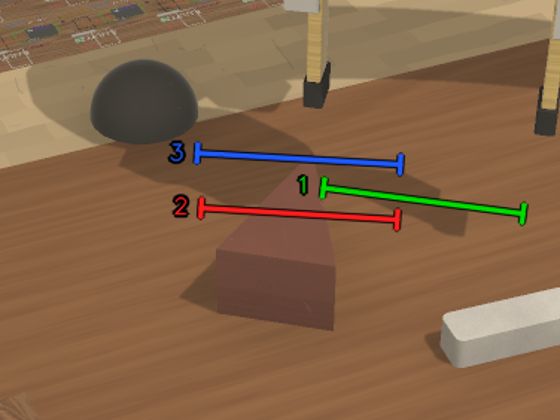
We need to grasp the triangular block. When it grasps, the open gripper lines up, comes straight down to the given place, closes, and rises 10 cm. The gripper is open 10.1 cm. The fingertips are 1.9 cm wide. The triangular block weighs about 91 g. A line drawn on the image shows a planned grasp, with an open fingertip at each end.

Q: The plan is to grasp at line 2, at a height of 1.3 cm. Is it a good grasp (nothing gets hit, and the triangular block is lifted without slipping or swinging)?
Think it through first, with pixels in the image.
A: Open fingertips: [201, 208] and [397, 219]
Way in: clear.
The fingers overlap it by 2.7 cm from their tips.
Width at the pads: 1.7 cm
Once gripped, the pads press on it about 20° from head-on.
Weight: about 91 g
Center of mass: [288, 252], 4.0 cm horizontally from the middle of where it's gripped
The pads can hold that.
Answer: Yes
